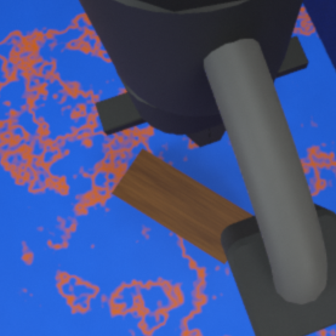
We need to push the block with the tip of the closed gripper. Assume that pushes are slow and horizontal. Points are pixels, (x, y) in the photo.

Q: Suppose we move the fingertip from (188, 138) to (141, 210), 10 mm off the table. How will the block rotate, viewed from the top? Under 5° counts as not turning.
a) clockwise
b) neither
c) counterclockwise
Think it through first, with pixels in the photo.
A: In the photo, it goes mostly down.
The center of mass is at (183, 206).
The push's line passes left of the center of mass.
Pushing down, left of the center of mass, turns it counterclockwise.
Answer: c
